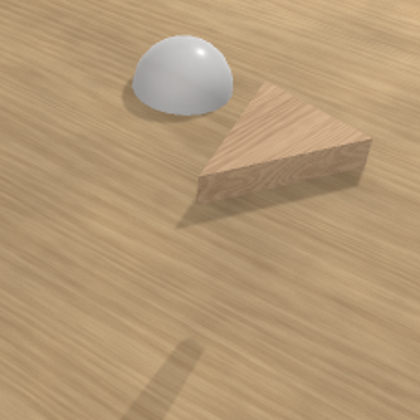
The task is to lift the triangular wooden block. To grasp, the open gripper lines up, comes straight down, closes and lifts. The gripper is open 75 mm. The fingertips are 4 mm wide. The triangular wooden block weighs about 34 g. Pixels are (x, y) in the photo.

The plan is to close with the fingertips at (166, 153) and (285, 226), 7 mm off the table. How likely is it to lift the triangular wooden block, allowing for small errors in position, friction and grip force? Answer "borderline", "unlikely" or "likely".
likely
